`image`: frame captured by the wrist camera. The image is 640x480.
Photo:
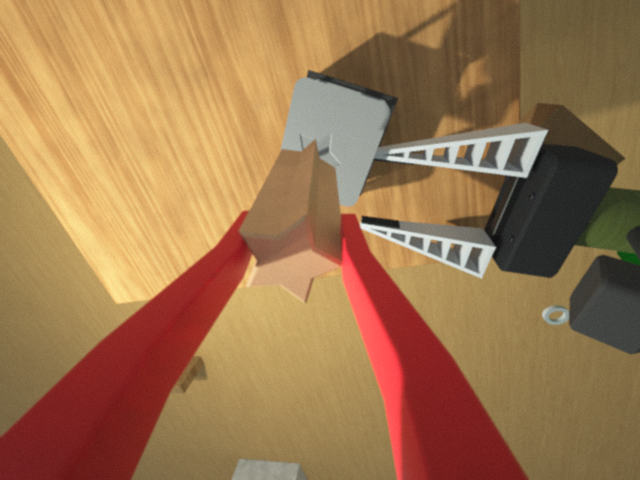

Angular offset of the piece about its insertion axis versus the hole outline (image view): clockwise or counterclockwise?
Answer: counterclockwise

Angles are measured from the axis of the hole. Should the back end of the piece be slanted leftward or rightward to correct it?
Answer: It should be slanted leftward.

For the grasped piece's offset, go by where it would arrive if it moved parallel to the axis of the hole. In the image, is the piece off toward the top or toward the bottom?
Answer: Top

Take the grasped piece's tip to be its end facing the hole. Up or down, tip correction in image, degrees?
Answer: Down 3°

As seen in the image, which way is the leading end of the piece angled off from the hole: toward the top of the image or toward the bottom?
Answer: top

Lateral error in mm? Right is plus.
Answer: 1.9 mm
